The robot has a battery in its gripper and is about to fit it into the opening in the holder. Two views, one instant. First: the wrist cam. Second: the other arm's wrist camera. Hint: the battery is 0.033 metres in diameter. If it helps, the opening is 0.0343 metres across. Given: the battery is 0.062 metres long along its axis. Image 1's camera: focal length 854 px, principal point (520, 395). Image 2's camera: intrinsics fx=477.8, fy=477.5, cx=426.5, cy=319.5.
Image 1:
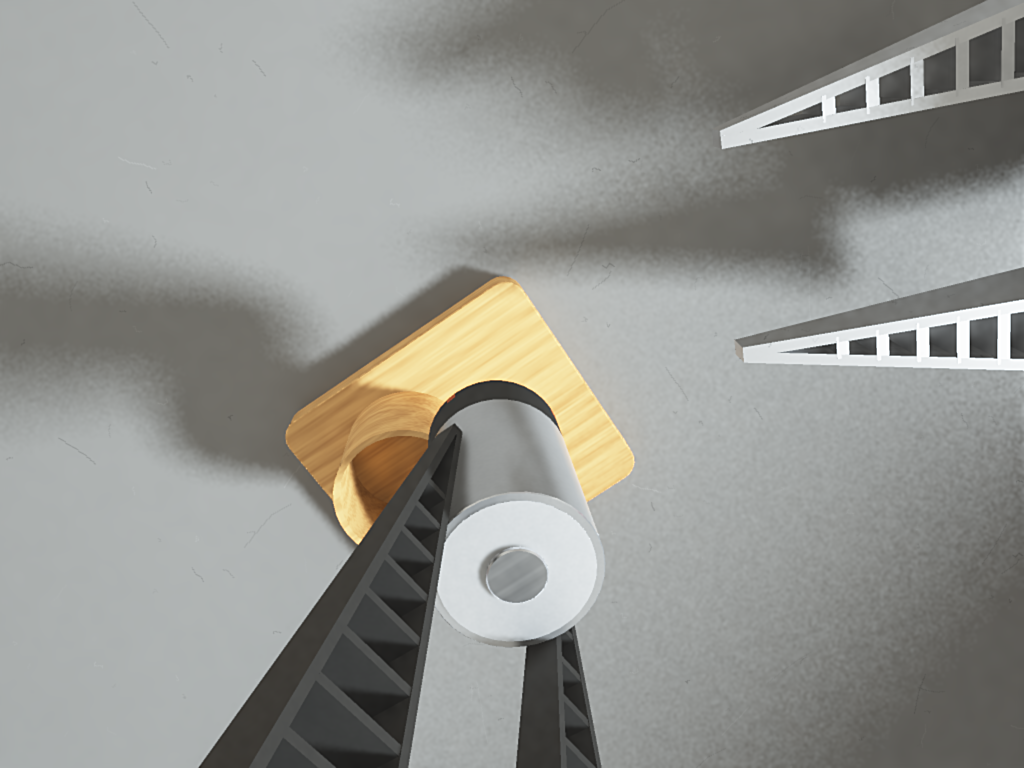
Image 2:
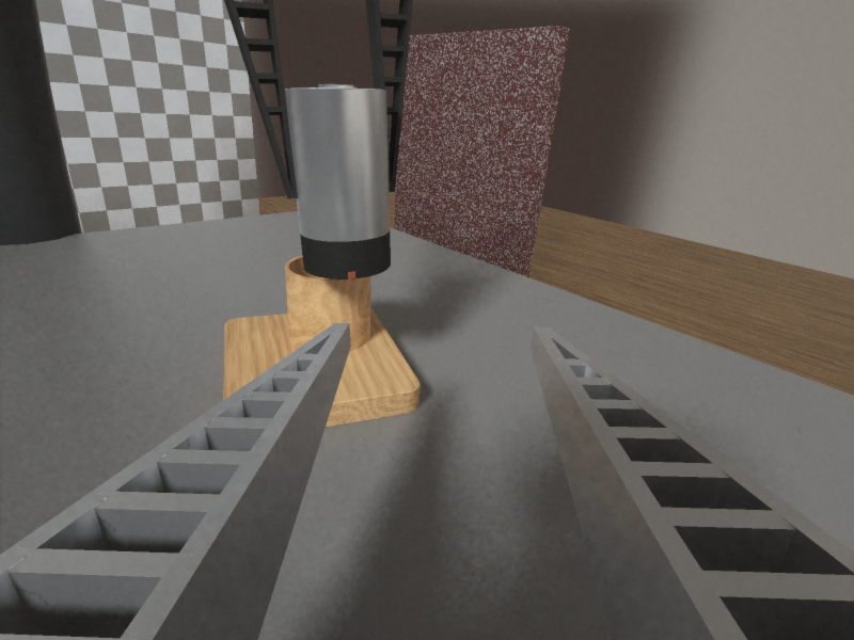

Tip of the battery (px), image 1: (494, 441)
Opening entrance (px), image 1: (404, 496)
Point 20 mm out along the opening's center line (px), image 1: (401, 530)
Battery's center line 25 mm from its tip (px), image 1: (502, 486)
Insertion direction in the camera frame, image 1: [-0.08, -0.29, 0.95]
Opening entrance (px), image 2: (328, 265)
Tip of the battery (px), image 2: (347, 265)
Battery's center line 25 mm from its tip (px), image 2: (343, 199)
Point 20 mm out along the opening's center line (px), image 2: (327, 220)
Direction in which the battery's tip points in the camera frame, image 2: [-0.01, 0.91, 0.42]
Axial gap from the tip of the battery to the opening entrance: 9.8 mm
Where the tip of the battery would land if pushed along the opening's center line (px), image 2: (347, 289)
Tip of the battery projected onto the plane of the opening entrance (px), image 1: (492, 428)

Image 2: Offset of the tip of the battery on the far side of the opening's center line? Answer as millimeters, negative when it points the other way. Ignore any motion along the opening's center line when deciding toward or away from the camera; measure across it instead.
-28.7

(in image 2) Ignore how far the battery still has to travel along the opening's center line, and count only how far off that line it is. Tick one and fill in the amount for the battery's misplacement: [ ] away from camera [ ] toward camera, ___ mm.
Toward camera, 28.7 mm

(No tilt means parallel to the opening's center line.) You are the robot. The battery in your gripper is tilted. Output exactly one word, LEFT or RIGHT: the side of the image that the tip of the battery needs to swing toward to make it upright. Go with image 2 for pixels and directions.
LEFT

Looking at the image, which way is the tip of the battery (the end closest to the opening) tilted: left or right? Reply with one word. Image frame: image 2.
right

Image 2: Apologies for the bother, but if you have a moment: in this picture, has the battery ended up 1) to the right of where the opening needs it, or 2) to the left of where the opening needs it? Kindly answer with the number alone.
1

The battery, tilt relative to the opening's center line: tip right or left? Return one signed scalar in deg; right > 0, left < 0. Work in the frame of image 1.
-1
